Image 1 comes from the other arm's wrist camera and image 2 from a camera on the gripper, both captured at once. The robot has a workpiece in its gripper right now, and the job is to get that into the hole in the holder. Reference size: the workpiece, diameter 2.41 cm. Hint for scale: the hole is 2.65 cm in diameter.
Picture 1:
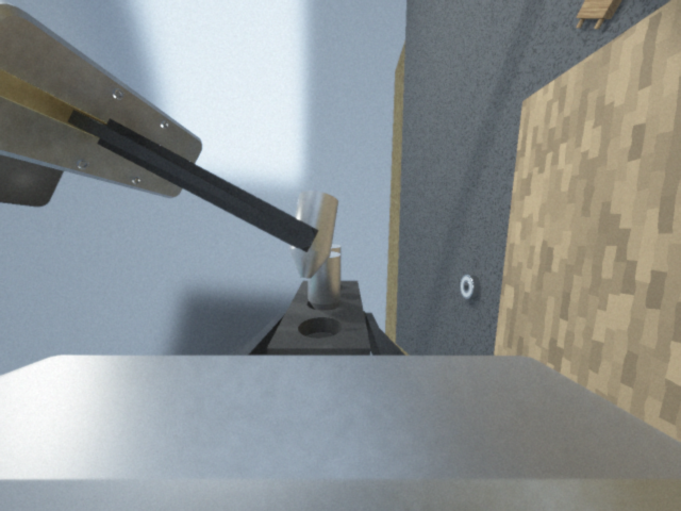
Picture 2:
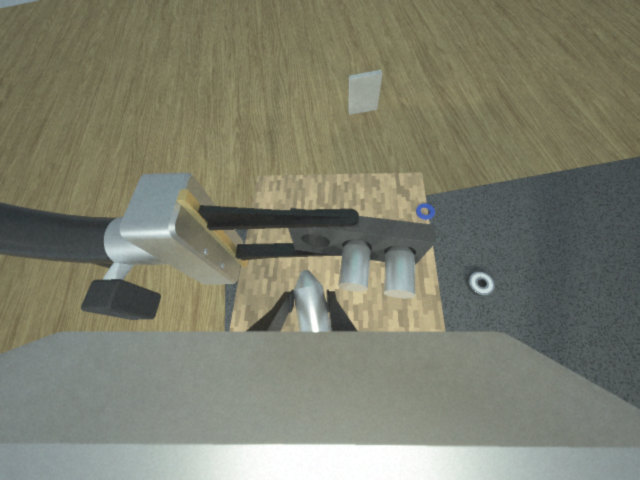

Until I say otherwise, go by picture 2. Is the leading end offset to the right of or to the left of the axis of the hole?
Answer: left
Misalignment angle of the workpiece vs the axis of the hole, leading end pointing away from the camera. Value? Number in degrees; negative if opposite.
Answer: -6
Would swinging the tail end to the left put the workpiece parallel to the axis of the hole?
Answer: yes
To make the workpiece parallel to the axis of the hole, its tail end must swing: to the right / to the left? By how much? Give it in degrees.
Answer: 21 degrees left
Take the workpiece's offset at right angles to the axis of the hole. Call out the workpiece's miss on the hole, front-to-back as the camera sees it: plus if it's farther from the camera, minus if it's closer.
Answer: -7.1 mm
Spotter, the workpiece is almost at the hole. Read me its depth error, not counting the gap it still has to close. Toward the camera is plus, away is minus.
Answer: +7.1 mm
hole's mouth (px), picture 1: [320, 326]
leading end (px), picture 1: [305, 277]
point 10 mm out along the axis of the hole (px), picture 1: [319, 311]
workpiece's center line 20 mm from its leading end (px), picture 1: [311, 243]
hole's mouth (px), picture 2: [315, 240]
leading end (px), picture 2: [305, 270]
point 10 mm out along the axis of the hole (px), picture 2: [313, 250]
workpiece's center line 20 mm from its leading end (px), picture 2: [309, 295]
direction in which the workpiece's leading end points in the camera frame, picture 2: [-0.19, -0.93, 0.32]
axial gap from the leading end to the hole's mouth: 31.6 mm
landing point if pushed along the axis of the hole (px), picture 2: [311, 236]
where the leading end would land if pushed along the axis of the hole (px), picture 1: [306, 329]
